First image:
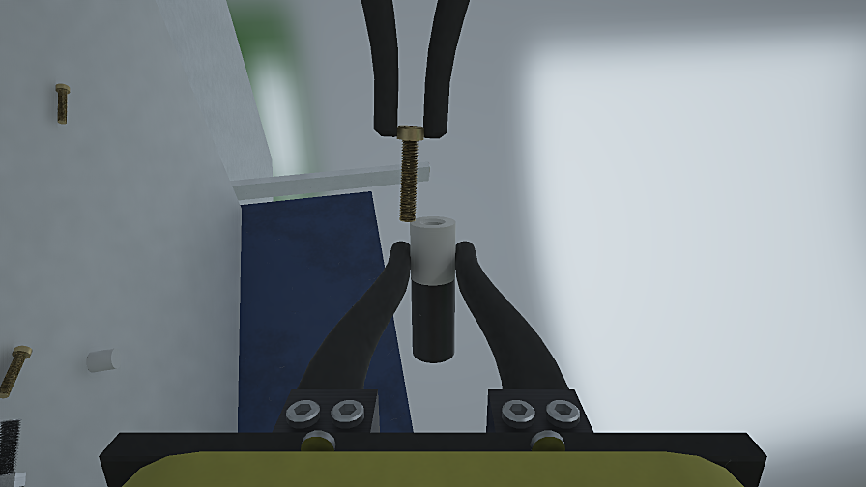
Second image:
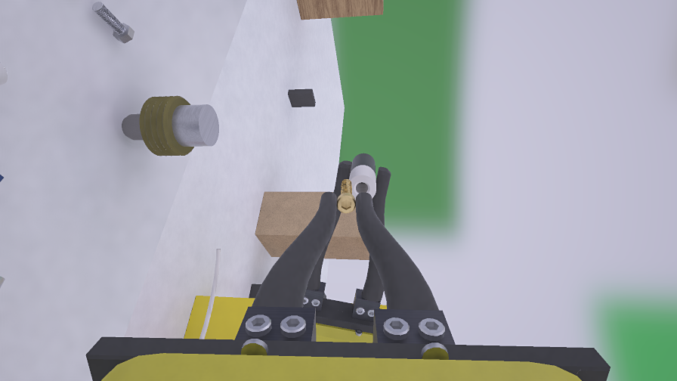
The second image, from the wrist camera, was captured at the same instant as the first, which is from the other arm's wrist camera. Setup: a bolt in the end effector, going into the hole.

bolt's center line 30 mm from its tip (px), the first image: (410, 134)
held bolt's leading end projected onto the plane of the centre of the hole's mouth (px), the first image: (407, 221)
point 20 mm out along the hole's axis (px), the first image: (432, 165)

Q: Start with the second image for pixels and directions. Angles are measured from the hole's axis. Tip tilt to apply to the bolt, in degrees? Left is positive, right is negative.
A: -3°

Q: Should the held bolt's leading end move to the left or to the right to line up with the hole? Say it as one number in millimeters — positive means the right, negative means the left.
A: +8.9

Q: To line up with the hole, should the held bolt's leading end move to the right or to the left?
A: right
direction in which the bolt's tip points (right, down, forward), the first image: [-0.05, 0.96, 0.28]
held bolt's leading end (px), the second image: (346, 183)
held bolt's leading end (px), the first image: (407, 220)
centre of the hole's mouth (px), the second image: (361, 188)
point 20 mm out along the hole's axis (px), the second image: (361, 201)
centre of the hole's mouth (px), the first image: (432, 222)
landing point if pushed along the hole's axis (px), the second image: (346, 183)

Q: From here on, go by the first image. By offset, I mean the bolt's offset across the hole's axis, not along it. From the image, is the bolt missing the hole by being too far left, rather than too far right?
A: Yes
